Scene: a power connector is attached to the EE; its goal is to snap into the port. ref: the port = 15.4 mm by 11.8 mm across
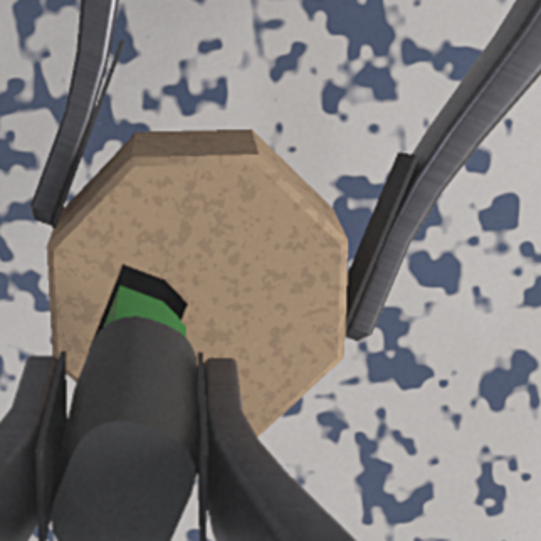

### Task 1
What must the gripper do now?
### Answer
It's lined up and straight, so guide it straight in.
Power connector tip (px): [137, 343]
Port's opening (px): [140, 321]
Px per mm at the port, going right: 6.4
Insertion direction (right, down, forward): [0.05, -0.34, 0.94]
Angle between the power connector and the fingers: 0°
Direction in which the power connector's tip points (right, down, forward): [0.05, -0.34, 0.94]
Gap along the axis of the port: 10 mm
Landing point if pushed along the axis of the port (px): [139, 321]
